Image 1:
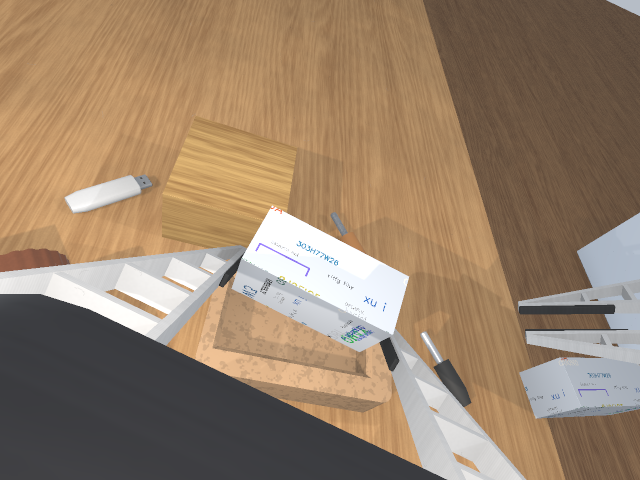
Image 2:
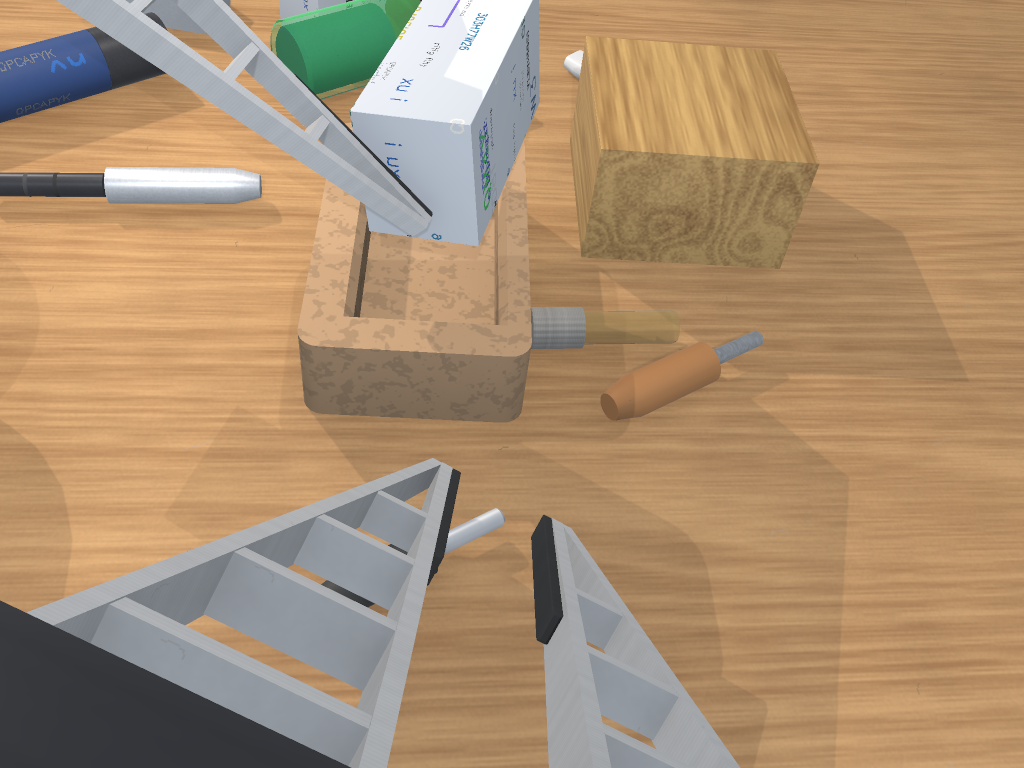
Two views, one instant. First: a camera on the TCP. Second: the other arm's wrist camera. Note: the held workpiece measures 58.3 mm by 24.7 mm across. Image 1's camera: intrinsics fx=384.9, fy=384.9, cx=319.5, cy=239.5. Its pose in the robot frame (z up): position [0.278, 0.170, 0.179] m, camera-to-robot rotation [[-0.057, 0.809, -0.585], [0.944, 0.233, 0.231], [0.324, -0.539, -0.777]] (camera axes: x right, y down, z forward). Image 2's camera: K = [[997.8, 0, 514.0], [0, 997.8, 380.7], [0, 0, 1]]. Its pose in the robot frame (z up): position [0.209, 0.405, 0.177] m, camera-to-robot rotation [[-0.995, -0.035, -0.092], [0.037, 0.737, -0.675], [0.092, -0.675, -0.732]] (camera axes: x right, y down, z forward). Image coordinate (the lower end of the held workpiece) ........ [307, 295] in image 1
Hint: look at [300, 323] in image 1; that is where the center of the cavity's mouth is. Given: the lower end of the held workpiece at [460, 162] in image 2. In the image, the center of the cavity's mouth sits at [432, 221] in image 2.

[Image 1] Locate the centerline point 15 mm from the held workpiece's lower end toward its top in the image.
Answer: [318, 282]
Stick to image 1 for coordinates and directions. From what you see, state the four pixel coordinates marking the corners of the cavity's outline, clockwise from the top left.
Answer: [235, 275], [368, 306], [367, 373], [218, 344]
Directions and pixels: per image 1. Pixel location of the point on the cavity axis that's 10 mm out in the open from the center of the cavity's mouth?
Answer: [307, 315]
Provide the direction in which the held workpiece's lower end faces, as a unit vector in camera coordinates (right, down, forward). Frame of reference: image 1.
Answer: [-0.30, 0.44, 0.84]
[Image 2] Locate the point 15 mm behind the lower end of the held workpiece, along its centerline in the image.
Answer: [456, 105]
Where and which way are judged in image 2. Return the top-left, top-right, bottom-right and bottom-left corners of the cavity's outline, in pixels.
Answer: [376, 140], [498, 148], [499, 318], [353, 310]
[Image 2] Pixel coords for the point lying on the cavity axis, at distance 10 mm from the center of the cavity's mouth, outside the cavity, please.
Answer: [434, 188]
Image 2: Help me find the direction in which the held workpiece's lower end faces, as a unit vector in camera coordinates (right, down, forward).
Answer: [0.03, 0.68, 0.73]
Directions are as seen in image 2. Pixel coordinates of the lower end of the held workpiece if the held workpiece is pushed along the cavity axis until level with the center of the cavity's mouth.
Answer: [457, 217]
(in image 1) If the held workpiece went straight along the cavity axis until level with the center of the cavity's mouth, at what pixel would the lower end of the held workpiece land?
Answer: [297, 310]
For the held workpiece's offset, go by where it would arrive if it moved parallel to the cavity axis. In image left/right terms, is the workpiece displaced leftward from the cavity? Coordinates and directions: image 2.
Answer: No
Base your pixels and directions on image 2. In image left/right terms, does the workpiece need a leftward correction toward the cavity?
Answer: Yes
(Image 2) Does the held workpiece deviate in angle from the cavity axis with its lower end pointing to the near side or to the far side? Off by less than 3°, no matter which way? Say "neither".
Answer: neither
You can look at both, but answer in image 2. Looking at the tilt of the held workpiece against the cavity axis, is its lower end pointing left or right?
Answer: Right
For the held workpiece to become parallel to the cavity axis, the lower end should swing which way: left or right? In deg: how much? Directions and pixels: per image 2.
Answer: 7° left
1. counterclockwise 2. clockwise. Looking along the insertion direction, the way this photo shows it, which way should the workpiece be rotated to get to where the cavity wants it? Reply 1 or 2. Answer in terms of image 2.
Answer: 1
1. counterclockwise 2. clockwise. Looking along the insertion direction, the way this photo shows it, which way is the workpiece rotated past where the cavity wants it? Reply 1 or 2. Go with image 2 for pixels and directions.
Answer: 2
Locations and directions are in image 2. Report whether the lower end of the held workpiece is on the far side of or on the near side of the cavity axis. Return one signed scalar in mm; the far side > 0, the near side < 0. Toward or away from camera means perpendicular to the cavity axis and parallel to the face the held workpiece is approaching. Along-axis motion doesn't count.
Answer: 2.3
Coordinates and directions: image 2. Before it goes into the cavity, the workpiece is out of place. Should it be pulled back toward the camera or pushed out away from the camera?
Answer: Pulled back
